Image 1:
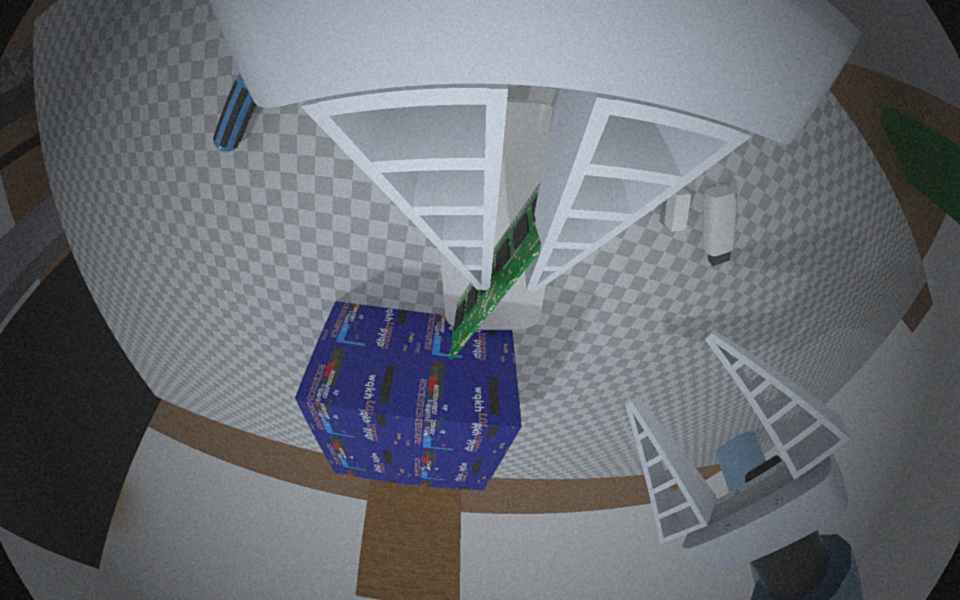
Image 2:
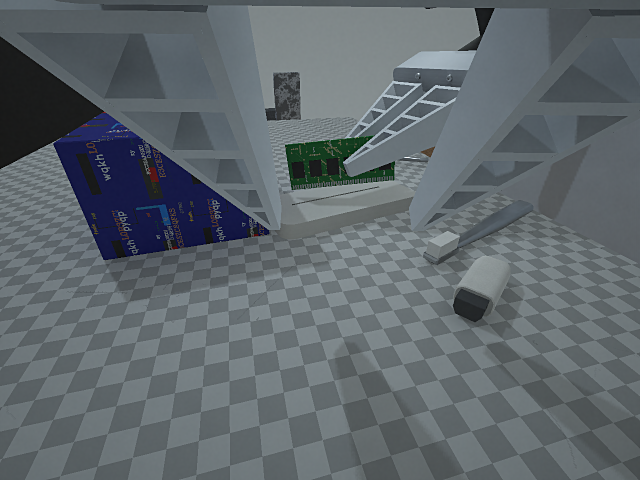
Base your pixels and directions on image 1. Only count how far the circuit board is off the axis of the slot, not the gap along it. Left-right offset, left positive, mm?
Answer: -4.0 mm
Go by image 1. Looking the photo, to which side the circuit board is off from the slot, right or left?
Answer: Right
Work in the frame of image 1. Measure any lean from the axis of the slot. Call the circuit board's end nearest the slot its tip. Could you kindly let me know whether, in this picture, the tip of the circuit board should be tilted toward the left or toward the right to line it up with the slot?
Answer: The tip should be tilted toward the left.
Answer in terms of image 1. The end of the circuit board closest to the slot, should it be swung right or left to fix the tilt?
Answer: It should be swung left.
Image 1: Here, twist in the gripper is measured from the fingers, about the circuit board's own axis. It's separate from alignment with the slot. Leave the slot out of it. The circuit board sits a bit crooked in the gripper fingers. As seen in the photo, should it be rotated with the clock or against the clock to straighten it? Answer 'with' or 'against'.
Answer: against
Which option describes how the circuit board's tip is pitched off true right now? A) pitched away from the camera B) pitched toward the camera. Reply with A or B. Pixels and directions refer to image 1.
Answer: B
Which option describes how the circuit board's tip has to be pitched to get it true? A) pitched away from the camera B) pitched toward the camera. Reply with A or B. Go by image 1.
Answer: A
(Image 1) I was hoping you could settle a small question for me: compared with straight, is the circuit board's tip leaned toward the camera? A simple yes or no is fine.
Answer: Yes
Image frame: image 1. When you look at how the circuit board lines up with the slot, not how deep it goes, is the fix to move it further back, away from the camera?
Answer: Yes
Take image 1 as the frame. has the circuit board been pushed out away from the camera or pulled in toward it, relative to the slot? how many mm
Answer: pulled in toward the camera, 1.2 mm
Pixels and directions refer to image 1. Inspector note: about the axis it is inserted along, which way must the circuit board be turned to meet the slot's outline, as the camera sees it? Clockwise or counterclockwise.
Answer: counterclockwise
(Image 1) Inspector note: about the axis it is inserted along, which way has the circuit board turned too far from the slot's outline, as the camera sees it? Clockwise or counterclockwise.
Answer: clockwise
